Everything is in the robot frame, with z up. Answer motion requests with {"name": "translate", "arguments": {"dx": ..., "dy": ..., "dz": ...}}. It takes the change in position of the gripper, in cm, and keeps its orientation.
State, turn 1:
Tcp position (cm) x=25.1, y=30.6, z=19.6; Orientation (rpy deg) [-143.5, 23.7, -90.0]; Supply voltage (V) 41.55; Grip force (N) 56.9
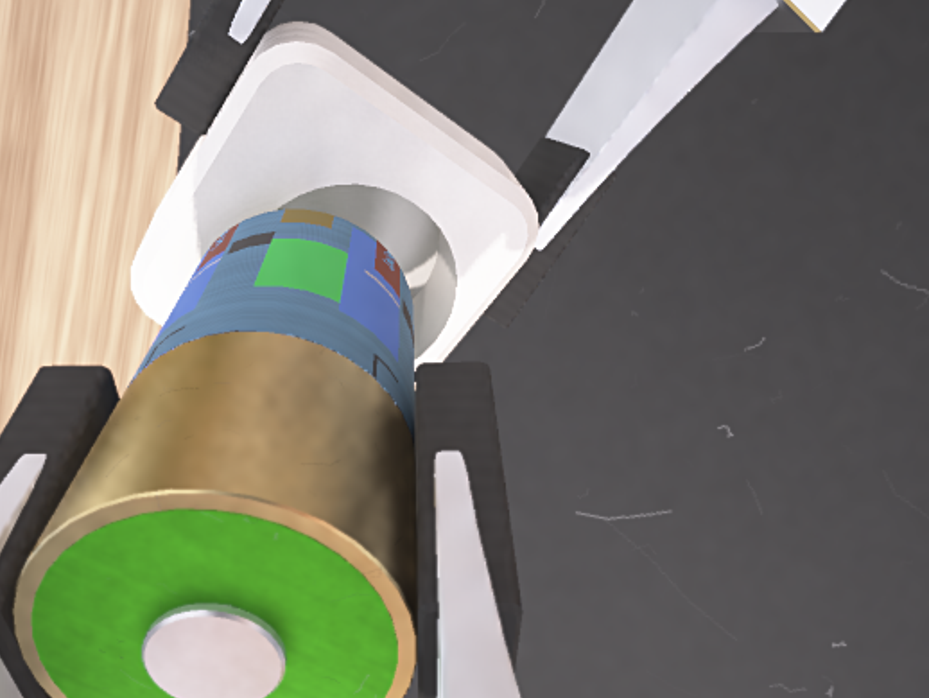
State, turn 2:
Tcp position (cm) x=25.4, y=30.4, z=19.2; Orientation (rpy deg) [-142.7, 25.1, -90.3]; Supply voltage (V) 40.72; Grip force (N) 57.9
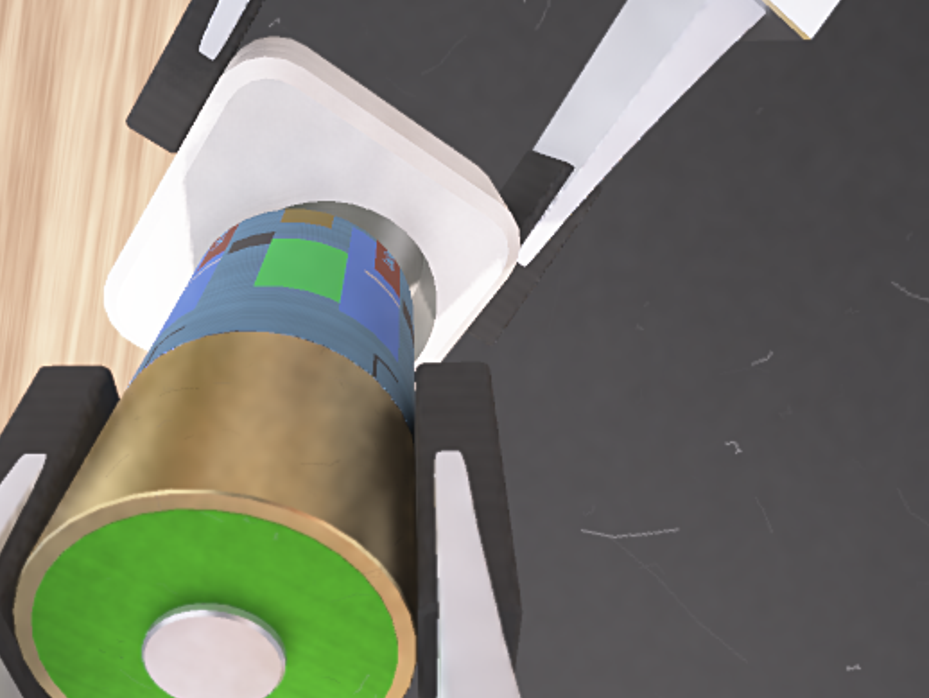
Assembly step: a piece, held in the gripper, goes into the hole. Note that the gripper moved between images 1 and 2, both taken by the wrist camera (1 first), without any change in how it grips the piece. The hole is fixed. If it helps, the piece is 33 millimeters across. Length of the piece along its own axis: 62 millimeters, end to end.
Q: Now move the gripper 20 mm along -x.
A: {"name": "translate", "arguments": {"dx": -2.0, "dy": 0.0, "dz": 0.0}}
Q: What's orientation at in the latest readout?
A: [-142.7, 25.1, -90.3]
